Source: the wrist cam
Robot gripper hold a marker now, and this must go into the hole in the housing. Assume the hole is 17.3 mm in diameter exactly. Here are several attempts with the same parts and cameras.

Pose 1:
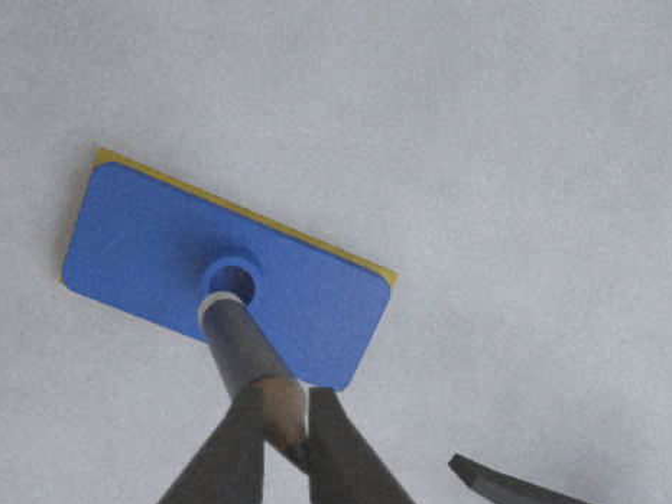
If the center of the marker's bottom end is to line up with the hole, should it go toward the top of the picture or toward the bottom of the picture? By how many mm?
3.7 mm up

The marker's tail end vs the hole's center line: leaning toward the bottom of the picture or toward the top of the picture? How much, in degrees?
0 degrees

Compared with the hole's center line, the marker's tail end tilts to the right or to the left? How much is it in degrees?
9 degrees right

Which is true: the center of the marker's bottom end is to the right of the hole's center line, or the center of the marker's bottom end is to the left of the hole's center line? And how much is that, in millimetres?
3.2 mm left

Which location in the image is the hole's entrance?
(232, 288)

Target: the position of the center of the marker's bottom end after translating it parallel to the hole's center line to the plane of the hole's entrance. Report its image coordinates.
(223, 298)

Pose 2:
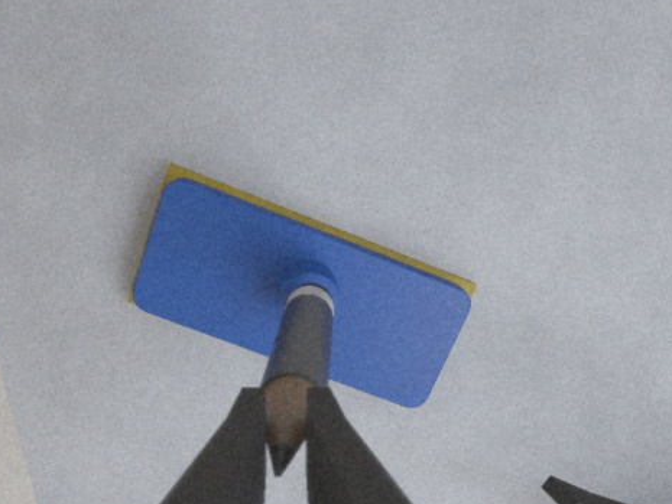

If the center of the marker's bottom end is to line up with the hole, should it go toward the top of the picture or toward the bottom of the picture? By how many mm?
1.7 mm down

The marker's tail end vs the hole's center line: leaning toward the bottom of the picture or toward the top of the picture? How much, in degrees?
0 degrees

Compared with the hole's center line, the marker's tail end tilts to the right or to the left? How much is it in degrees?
4 degrees left

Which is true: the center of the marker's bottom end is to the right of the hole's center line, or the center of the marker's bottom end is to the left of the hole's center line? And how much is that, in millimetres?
0.2 mm left

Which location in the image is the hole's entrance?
(309, 306)

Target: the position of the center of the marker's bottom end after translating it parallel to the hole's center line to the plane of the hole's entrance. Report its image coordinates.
(308, 301)

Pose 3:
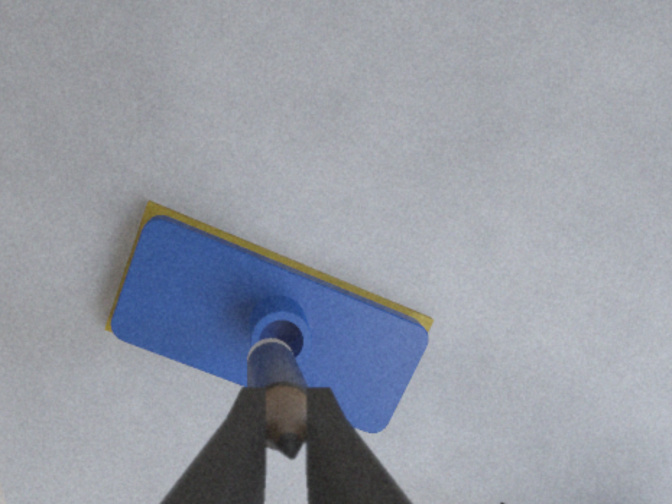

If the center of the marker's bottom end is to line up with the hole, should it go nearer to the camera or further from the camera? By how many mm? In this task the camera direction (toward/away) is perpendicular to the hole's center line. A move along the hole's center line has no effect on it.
1.4 mm further

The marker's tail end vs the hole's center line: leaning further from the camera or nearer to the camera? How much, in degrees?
10 degrees nearer

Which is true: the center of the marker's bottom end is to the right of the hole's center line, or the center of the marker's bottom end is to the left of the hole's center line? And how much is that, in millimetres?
5.2 mm left

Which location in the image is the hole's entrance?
(281, 341)

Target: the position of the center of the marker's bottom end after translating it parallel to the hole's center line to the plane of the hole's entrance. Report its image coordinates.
(267, 340)

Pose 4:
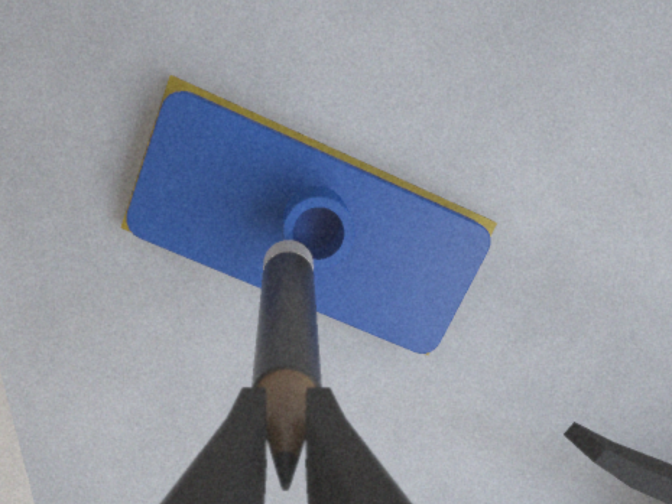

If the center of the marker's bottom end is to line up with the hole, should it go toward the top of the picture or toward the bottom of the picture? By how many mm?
9.8 mm up

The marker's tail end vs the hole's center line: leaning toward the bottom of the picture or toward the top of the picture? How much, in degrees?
6 degrees down

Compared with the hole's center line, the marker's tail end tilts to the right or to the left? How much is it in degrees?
0 degrees

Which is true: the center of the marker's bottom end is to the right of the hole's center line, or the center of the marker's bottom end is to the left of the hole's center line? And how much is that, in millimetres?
10.0 mm left

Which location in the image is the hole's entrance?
(318, 233)

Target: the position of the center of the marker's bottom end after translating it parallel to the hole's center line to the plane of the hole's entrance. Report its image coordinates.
(288, 263)

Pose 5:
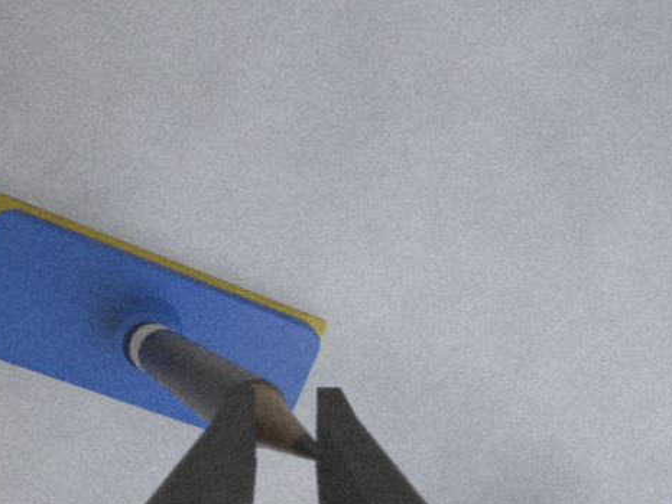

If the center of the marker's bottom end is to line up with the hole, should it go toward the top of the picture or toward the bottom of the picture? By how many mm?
0.1 mm down

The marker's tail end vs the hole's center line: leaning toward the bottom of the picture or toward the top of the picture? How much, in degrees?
4 degrees up

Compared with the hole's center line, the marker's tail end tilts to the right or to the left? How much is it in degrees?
16 degrees right

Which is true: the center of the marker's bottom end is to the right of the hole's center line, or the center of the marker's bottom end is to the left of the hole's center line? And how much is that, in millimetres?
2.0 mm right

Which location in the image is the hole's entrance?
(147, 346)

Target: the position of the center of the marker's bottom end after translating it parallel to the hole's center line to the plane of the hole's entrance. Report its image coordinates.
(153, 345)

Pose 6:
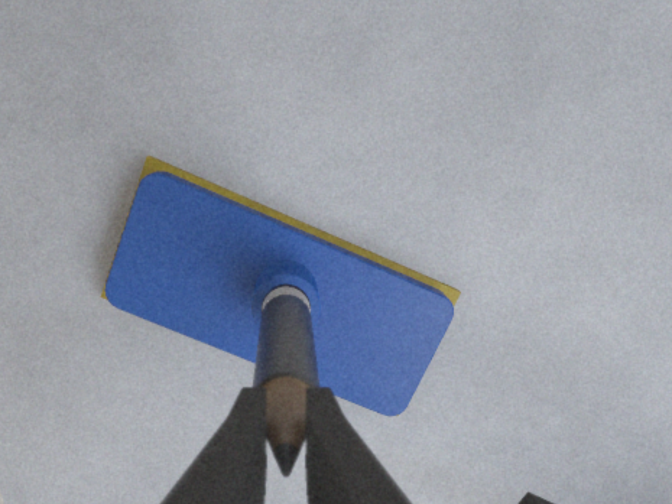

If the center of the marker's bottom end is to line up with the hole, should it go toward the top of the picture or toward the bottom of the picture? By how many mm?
0.0 mm

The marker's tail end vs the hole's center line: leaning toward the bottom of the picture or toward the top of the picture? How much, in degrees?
0 degrees

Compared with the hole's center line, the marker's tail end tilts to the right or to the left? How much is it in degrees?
0 degrees

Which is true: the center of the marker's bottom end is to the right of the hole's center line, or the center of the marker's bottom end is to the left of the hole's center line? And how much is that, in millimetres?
0.0 mm

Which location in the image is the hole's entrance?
(286, 308)

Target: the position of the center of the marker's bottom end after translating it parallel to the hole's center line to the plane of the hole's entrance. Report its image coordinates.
(286, 308)

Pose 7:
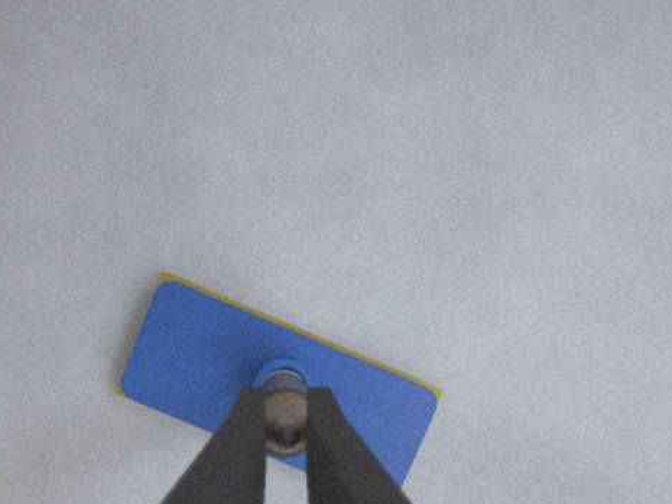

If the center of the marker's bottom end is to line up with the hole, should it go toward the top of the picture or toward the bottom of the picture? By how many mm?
0.1 mm down

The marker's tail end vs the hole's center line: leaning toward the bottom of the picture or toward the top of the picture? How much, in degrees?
0 degrees

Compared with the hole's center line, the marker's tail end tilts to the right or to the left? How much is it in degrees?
0 degrees

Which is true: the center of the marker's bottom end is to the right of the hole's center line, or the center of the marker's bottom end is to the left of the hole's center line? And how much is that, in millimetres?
0.3 mm left

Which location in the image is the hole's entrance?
(284, 388)

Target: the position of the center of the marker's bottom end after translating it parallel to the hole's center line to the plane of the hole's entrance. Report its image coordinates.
(283, 388)
